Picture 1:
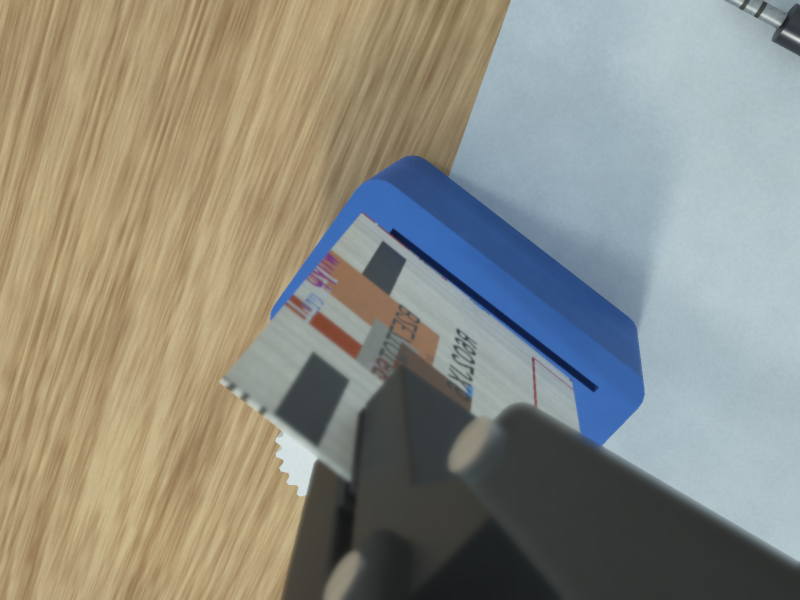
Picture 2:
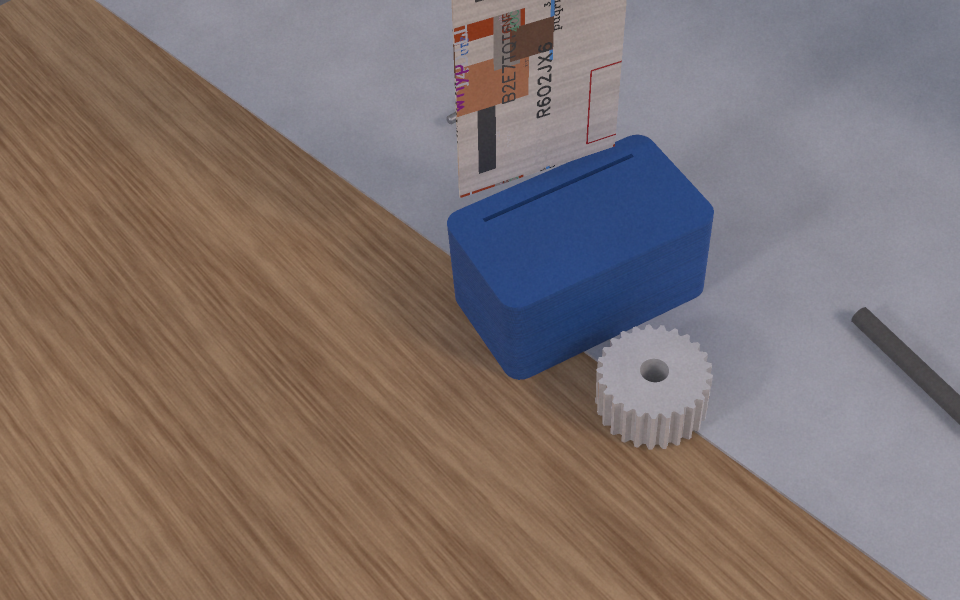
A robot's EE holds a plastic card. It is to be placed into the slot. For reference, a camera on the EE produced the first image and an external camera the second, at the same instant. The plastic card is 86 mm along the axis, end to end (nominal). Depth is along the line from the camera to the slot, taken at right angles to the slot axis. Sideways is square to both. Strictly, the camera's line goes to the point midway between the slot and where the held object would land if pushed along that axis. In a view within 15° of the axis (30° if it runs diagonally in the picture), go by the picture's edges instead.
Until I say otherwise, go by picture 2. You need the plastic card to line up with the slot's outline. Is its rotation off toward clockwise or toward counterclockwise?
It's off toward clockwise.

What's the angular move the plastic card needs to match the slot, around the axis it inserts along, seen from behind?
2 degrees counterclockwise

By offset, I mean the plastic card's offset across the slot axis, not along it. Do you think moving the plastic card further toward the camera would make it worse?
Yes

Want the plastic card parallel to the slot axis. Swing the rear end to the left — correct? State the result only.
Yes

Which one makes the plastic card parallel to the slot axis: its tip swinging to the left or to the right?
Right

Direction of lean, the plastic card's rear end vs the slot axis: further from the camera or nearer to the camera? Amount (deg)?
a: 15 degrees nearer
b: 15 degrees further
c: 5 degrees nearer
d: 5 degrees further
d

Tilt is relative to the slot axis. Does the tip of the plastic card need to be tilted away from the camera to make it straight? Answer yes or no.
yes
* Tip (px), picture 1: x=467, y=298
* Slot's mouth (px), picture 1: x=493, y=310
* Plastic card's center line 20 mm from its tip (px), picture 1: x=461, y=331
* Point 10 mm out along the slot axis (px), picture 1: x=488, y=325
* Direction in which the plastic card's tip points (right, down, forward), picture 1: [0.13, -0.29, 0.95]
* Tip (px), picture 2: x=538, y=171
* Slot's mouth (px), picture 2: x=559, y=187
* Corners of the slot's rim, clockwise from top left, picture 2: x=484, y=217, x=629, y=154, x=632, y=157, x=487, y=221
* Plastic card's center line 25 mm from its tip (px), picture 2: x=539, y=106
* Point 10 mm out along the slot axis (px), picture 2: x=559, y=164
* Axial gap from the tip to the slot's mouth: 0.93 cm
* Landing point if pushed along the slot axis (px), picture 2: x=539, y=191
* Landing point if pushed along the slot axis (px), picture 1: x=473, y=285

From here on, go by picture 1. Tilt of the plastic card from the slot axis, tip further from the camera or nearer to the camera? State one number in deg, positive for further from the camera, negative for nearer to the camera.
2

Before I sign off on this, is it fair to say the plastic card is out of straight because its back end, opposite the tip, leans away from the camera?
No

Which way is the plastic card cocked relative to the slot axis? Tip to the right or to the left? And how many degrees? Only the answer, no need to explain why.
5 degrees left
